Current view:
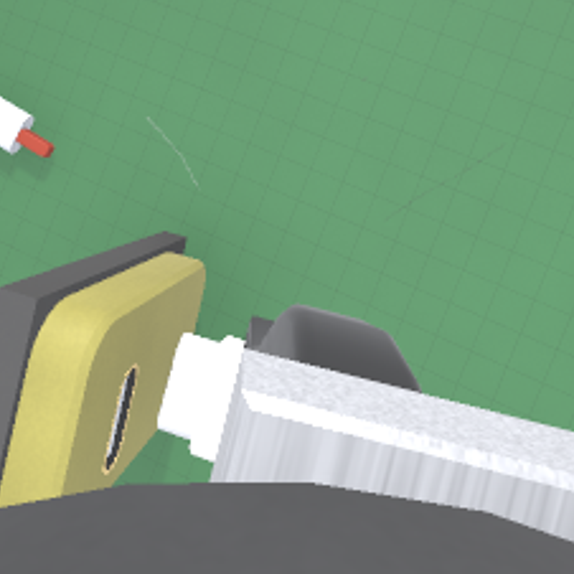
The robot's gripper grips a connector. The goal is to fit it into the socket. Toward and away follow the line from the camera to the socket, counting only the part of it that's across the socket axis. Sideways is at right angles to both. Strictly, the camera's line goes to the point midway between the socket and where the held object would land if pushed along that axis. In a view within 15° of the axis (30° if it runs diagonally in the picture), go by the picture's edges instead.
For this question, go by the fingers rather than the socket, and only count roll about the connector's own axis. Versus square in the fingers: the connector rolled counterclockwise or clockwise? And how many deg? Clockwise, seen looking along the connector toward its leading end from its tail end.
8° clockwise
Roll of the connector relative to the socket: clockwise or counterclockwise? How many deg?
7° clockwise
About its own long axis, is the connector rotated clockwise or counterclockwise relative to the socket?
clockwise
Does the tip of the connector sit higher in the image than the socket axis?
yes
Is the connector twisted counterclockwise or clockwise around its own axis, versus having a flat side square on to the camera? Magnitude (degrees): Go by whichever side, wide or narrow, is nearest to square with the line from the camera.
15° counterclockwise
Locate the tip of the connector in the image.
(171, 379)
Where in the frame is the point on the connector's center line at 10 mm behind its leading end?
(219, 395)
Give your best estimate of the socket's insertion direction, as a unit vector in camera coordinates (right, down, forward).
[-0.95, -0.21, 0.21]
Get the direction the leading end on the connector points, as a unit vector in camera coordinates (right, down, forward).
[-0.95, -0.24, 0.20]
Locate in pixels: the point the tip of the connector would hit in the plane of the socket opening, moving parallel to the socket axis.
(141, 369)
